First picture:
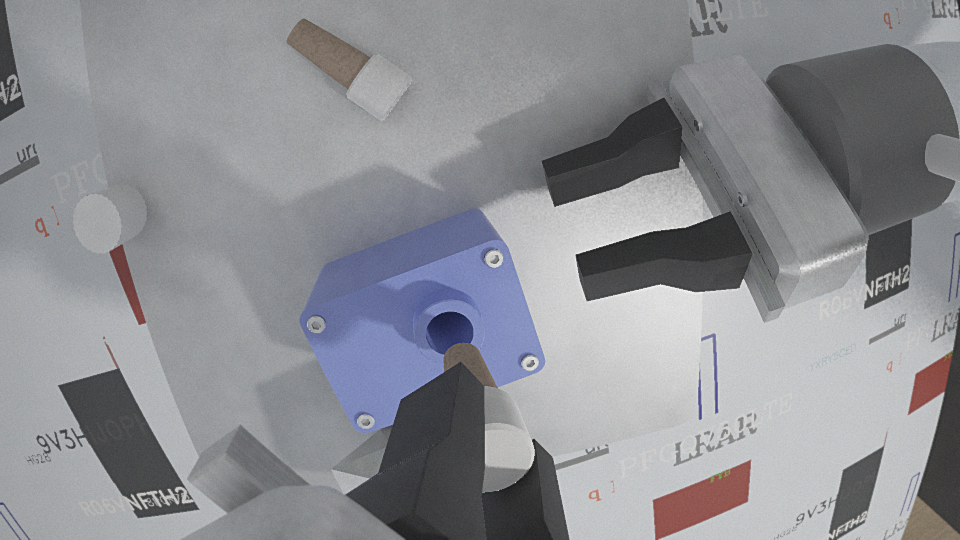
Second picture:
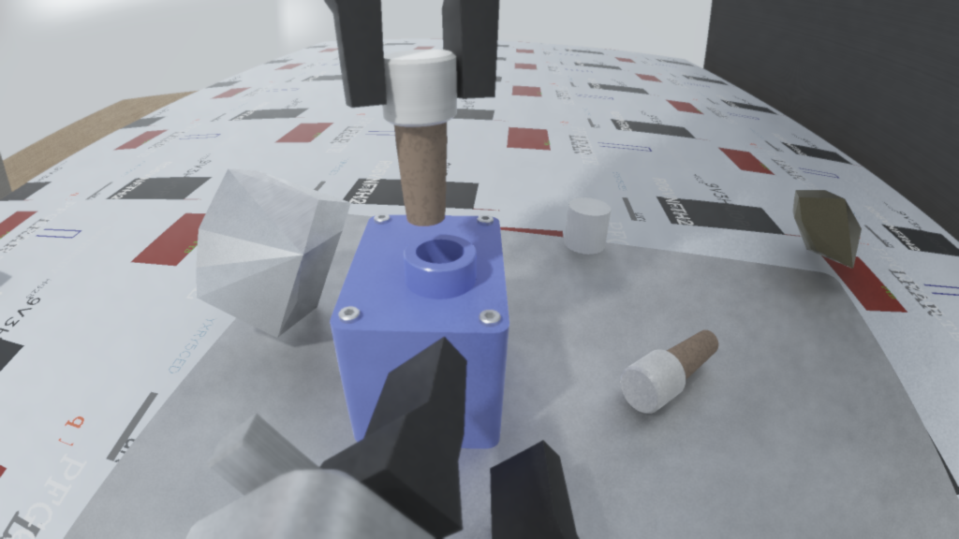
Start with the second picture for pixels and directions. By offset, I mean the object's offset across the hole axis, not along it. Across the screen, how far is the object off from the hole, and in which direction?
3.9 mm to the left
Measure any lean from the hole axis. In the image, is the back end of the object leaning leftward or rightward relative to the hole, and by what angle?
Leftward, 2°
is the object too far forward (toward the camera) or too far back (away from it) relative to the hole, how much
too far forward, 1.1 mm
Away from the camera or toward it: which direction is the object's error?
Toward the camera.
